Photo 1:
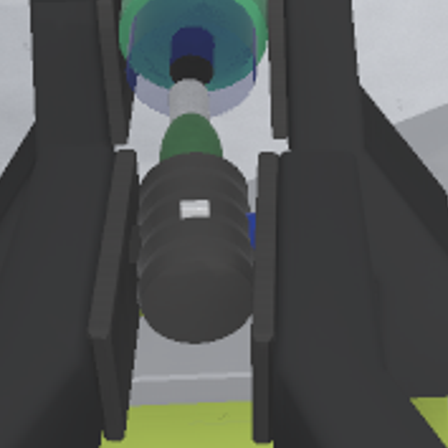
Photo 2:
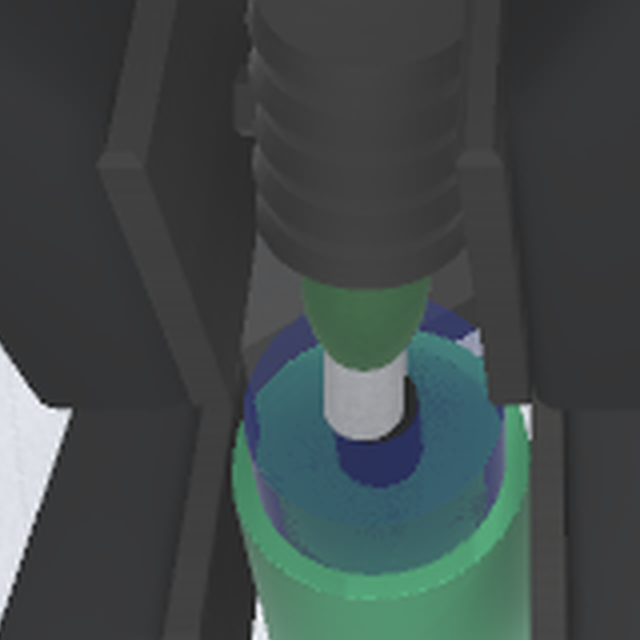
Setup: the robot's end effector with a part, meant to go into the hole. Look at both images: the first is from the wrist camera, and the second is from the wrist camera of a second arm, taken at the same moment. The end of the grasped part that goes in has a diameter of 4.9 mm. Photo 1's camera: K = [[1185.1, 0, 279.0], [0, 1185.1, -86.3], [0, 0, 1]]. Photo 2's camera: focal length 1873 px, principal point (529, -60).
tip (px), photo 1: (188, 94)
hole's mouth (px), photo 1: (191, 71)
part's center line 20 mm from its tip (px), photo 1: (193, 205)
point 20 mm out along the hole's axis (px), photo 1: (185, 193)
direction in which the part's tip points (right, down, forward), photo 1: [-0.10, -0.47, 0.88]
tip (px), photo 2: (363, 408)
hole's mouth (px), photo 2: (374, 402)
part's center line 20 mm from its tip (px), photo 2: (367, 183)
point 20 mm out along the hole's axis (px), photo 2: (350, 212)
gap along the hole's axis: 2 mm
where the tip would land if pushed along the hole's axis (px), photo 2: (366, 427)
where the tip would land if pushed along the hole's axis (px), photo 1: (189, 82)
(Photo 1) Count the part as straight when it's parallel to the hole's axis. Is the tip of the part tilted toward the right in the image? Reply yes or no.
no
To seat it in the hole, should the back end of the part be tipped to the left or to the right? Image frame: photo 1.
left
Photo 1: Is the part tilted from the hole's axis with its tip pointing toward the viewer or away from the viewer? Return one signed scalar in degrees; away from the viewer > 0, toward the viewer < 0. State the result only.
+6
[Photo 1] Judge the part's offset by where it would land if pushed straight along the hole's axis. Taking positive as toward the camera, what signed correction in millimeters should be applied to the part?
+2 mm
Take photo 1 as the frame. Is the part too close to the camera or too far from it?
Too far
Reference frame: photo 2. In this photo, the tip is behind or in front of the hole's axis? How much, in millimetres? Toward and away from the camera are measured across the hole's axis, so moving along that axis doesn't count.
2 mm in front
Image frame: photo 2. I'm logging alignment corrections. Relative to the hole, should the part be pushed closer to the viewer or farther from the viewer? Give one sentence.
It should be pushed farther from the viewer.
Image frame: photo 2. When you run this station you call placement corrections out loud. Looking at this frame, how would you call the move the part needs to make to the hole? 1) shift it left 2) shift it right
2
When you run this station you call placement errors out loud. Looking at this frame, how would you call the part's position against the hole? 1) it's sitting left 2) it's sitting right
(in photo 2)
1
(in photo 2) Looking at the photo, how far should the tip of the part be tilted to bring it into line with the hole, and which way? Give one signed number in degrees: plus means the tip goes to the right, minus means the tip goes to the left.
5°
